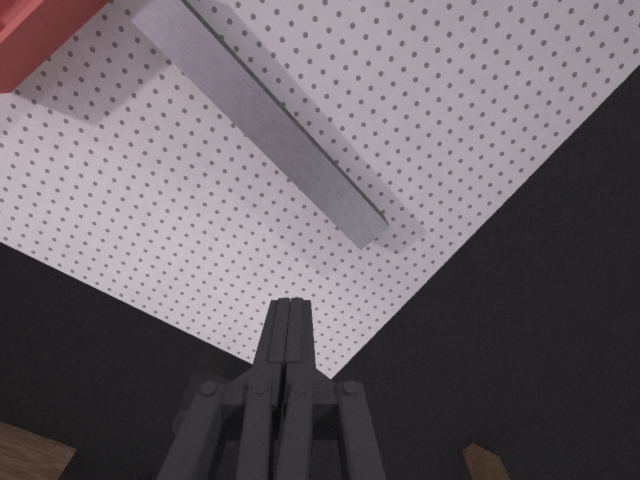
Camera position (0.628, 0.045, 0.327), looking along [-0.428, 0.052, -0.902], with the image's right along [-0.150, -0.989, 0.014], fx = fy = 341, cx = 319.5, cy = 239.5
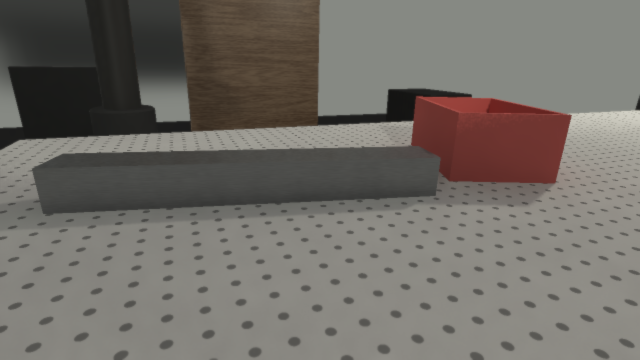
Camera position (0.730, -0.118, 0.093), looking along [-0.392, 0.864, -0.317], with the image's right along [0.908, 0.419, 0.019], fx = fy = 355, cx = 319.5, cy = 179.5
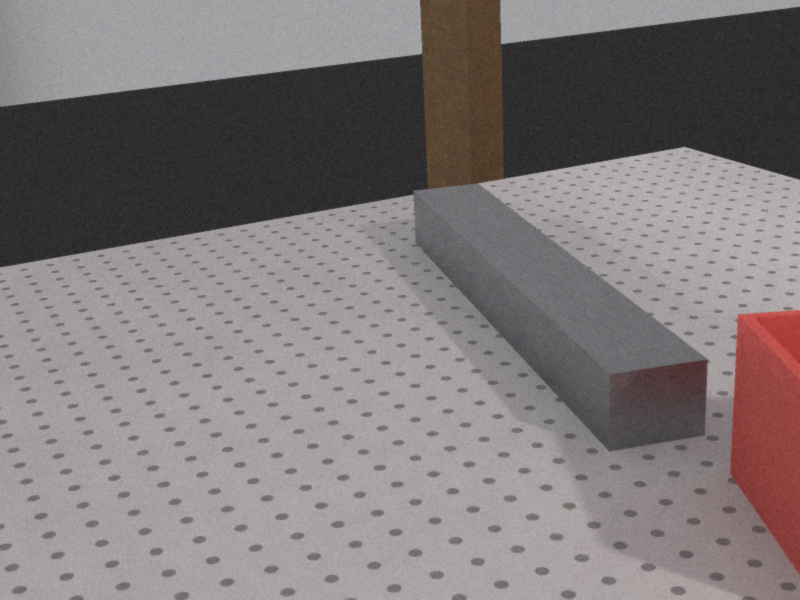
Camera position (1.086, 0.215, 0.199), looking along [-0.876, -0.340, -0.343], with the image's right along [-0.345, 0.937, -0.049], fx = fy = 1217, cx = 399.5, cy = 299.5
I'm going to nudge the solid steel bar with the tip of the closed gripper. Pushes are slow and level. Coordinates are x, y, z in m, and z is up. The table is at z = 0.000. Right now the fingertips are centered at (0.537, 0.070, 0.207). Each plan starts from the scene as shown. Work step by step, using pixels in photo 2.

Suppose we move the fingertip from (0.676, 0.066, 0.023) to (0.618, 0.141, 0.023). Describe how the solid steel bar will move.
Center of mass: (256, 175)
Path: (367, 192) to (326, 151)
Looking along the push, its line passes 0.059 m right of the center of mass.
Pushing on the right turns it counterclockwise.
Answer: It slides, and turns counterclockwise by about 25° (seen from above).

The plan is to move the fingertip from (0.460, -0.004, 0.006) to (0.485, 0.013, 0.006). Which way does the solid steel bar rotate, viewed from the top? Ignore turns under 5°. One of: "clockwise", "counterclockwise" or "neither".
Center of mass: (256, 175)
Path: (15, 196) to (67, 194)
The line of the push goes through the center of mass.
That leaves almost no lever to turn it.
Answer: neither
